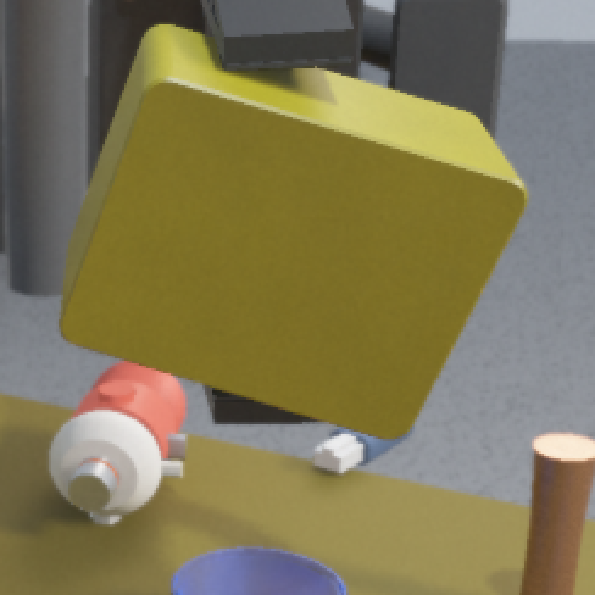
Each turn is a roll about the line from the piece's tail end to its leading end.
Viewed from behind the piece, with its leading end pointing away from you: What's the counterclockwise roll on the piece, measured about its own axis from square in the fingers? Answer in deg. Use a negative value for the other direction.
20

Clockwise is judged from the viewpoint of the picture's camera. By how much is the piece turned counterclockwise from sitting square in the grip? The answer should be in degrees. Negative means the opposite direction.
-20

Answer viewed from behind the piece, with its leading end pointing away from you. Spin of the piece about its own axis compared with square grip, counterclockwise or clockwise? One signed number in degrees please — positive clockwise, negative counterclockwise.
-20

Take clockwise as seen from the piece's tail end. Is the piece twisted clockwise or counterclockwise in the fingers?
counterclockwise
